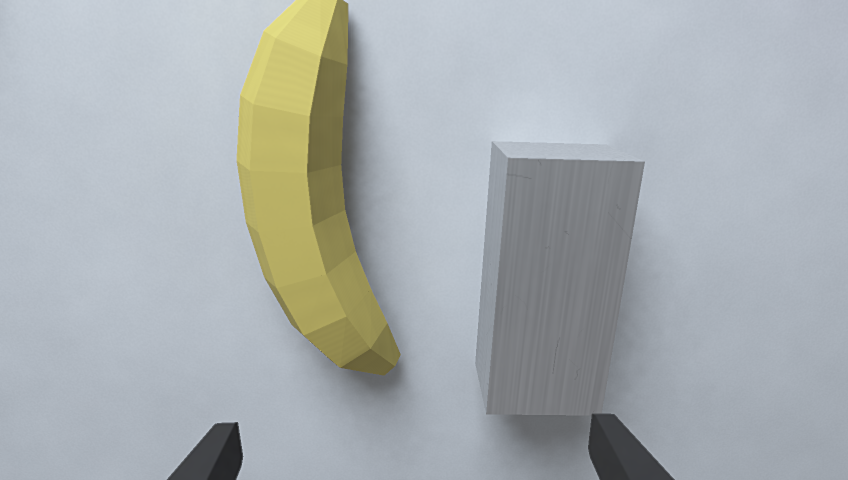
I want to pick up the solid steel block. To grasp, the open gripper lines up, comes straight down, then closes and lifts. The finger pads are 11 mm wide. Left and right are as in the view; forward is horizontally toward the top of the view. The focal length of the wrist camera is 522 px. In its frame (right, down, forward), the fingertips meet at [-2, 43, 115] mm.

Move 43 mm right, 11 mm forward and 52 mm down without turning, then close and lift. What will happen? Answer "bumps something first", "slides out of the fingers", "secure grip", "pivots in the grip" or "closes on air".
secure grip

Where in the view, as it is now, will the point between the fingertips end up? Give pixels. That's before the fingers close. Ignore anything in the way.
[552, 288]

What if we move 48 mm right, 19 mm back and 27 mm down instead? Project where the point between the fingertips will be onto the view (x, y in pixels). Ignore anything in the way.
[583, 422]

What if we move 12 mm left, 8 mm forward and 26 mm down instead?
[367, 344]

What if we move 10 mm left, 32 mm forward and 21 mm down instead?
[374, 264]

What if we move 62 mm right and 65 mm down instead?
[596, 301]
